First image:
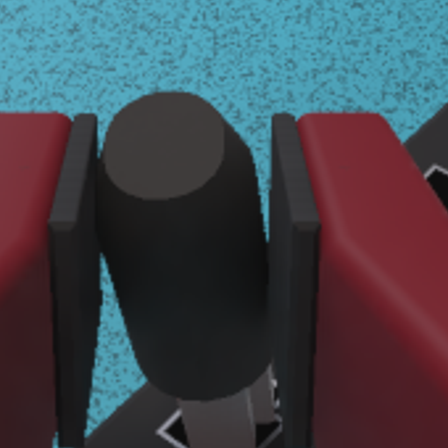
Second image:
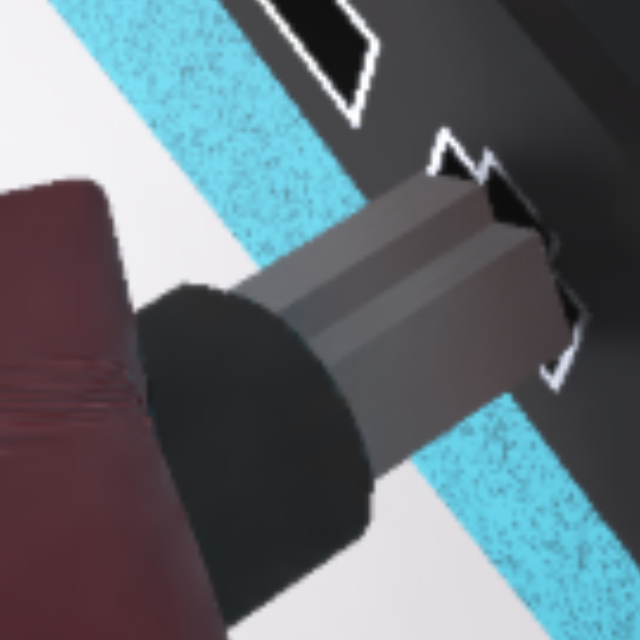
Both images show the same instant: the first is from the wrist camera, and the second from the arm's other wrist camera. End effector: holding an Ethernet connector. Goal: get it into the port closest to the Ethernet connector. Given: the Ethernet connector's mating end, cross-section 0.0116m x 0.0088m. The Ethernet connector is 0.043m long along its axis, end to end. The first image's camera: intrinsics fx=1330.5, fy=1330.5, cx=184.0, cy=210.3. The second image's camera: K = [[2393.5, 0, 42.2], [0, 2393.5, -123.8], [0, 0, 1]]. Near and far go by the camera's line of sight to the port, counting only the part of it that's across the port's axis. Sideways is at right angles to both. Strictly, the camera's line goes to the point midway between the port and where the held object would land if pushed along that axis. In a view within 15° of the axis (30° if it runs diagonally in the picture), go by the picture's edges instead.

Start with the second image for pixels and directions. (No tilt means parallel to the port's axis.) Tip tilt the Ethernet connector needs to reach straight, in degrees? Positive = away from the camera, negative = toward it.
-5°
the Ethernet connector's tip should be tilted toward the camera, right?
yes
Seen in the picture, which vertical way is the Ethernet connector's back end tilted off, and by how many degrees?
Down, 6°
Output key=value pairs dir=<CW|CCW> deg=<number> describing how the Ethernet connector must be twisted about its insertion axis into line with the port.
dir=CW deg=42
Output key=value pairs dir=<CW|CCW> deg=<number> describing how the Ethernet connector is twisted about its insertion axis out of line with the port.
dir=CCW deg=42
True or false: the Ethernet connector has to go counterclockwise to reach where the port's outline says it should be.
False.
